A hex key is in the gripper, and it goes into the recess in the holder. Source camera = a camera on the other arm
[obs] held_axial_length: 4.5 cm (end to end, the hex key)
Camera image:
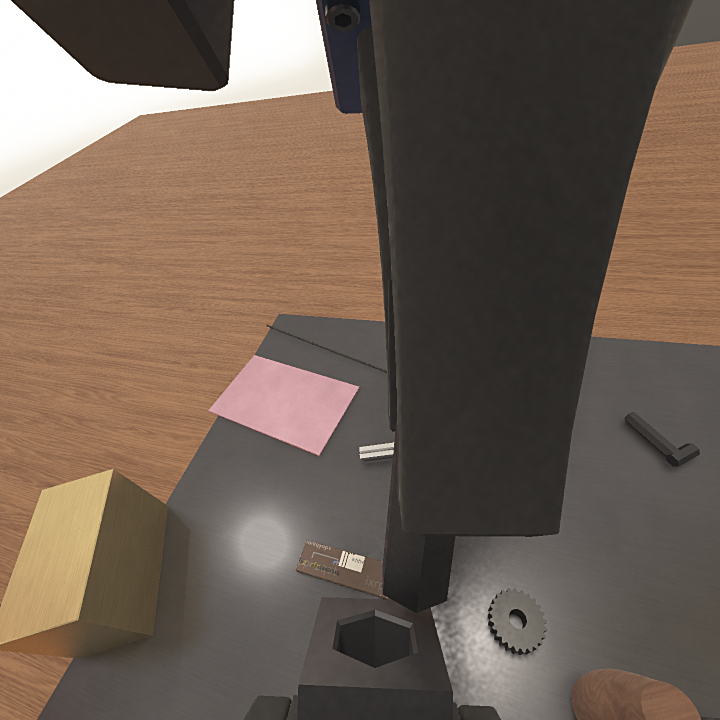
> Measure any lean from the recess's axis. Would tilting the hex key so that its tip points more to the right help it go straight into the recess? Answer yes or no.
yes
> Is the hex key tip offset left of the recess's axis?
no
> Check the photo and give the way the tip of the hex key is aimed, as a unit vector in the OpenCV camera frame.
[-0.07, 0.98, 0.18]
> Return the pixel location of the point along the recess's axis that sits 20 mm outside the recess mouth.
(376, 470)
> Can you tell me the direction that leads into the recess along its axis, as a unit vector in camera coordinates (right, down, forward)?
[-0.01, 1.00, -0.10]
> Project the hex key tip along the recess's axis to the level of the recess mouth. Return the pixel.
(412, 610)
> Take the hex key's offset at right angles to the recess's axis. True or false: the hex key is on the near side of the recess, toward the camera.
False
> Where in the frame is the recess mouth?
(374, 635)
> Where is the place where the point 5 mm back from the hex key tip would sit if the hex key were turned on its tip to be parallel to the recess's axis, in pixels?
(412, 550)
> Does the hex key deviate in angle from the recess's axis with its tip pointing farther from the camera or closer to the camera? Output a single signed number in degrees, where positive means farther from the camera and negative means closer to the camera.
16
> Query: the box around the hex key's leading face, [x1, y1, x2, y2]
[386, 567, 440, 611]
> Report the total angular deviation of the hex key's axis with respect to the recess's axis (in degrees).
16
